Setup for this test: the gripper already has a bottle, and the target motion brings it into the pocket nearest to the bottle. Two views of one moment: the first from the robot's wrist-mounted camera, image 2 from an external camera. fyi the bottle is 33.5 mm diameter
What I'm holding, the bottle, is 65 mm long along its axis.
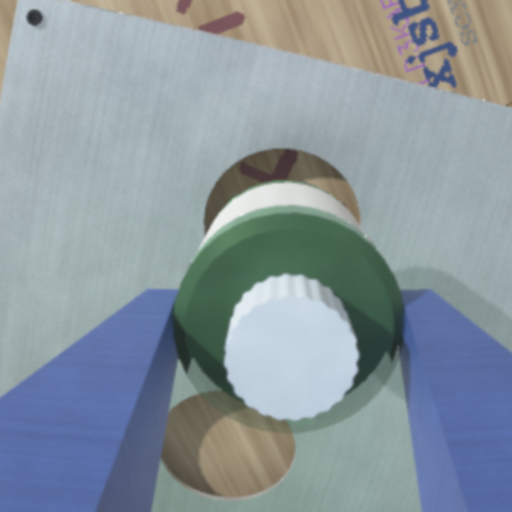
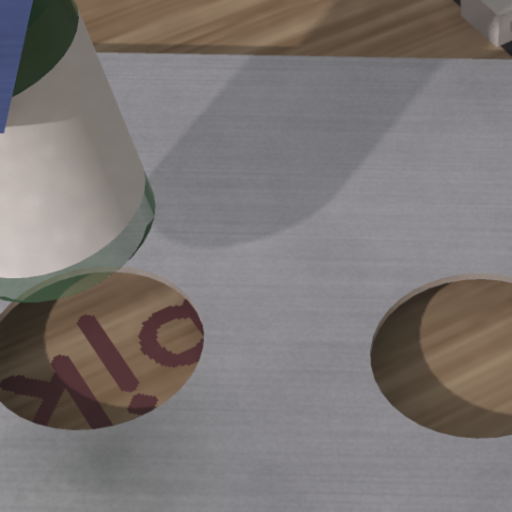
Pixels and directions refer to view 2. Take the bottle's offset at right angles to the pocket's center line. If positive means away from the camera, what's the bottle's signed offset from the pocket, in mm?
+0.9 mm

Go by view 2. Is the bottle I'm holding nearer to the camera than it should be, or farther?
It's farther than it should be.

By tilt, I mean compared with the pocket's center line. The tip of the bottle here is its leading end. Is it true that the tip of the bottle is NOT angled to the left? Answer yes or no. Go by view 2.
yes

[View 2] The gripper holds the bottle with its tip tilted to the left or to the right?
The tip is tilted to the right.

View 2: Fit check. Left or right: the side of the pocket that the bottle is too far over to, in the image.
Left

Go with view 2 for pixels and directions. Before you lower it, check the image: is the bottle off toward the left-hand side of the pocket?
Yes
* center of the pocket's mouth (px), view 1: (282, 225)
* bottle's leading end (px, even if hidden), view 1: (284, 258)
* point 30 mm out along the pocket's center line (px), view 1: (281, 270)
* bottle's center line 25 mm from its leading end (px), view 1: (286, 286)
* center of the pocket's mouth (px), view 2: (94, 344)
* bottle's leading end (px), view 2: (61, 235)
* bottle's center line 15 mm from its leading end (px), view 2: (31, 171)
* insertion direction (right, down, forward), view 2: [0.00, 0.71, 0.71]
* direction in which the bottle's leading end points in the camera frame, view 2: [0.16, 0.68, 0.71]
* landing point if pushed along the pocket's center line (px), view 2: (85, 342)
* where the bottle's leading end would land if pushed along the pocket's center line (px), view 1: (285, 219)

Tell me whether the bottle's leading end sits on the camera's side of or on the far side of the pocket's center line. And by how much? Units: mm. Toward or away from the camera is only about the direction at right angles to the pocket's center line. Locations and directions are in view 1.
1.5 mm to the camera's side

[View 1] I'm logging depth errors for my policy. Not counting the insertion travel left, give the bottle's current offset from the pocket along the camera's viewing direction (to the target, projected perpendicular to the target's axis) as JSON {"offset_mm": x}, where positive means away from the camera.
{"offset_mm": -1.5}
